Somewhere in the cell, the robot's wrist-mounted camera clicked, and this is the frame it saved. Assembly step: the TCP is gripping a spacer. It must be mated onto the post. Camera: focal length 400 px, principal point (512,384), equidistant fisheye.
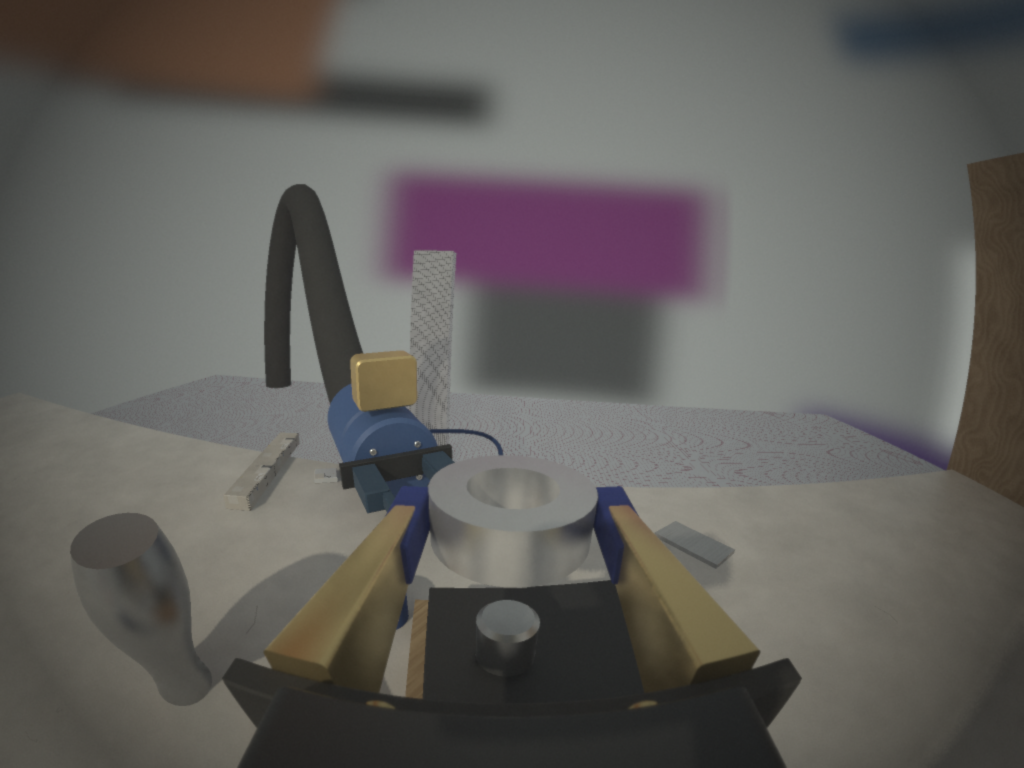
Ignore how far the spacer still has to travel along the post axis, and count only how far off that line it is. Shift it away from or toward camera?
Away

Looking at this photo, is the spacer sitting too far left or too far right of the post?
It's sitting too far left.

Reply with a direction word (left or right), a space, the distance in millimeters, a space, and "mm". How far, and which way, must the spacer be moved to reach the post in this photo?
right 1 mm

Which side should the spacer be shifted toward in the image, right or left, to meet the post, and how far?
Right, 1 mm
